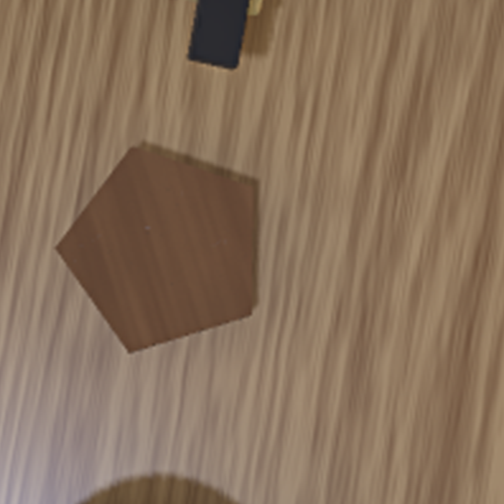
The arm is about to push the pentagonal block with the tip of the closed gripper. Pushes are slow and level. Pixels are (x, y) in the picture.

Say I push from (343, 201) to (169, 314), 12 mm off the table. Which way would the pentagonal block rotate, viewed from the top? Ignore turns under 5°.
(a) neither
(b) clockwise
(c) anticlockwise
b

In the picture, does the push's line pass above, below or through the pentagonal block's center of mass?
Below it

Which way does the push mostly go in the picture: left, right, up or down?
left
